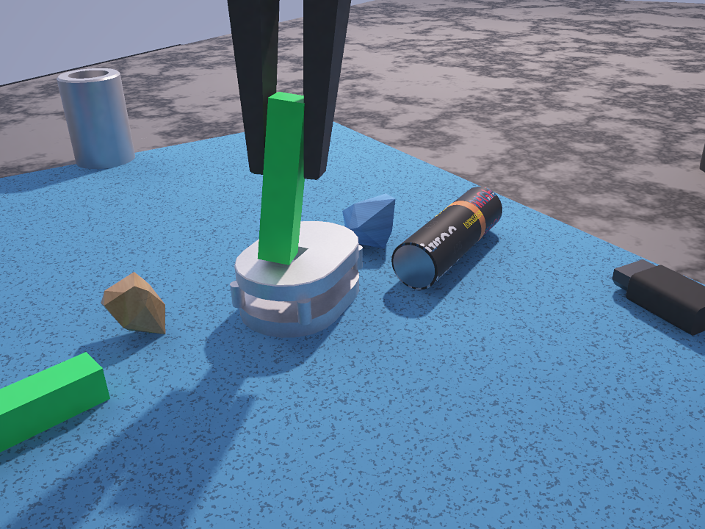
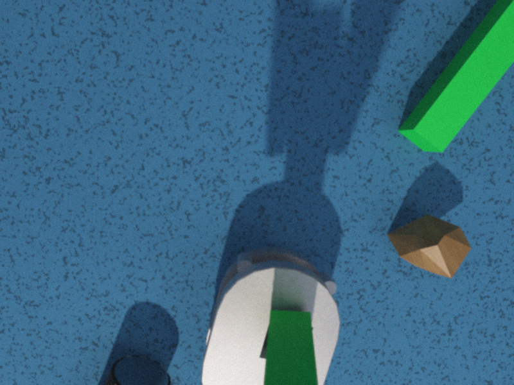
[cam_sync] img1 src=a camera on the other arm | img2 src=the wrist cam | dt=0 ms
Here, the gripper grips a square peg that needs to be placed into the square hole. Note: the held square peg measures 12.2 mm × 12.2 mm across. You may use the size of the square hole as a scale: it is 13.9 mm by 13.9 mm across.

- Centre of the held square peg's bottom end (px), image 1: (278, 255)
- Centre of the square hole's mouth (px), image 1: (284, 252)
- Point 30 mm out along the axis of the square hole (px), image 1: (278, 178)
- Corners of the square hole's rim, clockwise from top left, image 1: (259, 257), (277, 242), (308, 248), (290, 264)
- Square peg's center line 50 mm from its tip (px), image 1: (288, 123)
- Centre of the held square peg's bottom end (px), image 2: (289, 329)
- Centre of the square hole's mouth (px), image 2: (286, 342)
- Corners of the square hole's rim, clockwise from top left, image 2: (270, 317), (313, 327), (301, 367), (259, 357)
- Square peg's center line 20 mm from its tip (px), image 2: (290, 373)
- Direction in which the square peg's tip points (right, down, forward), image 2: [0.09, -0.21, 0.97]
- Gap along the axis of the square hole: 1.4 mm
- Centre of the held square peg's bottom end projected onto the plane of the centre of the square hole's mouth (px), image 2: (289, 326)
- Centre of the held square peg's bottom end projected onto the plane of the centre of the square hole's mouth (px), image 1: (278, 258)
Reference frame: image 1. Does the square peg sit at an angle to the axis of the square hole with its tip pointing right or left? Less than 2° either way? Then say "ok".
Left
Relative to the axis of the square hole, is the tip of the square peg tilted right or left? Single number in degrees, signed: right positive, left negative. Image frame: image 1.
-8
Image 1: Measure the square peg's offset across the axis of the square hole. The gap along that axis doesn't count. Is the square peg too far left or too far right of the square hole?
left
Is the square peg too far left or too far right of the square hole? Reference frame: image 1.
left
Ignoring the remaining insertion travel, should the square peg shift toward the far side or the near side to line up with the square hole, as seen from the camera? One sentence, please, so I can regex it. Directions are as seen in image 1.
It should shift toward the far side.
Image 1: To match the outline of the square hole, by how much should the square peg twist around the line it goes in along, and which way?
Clockwise, 15°.
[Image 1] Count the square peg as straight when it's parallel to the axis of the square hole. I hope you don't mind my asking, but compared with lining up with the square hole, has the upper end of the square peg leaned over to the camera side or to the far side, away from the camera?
Far side
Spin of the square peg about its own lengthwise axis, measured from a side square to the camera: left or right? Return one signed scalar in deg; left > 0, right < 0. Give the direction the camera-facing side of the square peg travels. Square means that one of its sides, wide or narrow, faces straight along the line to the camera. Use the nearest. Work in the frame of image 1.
14
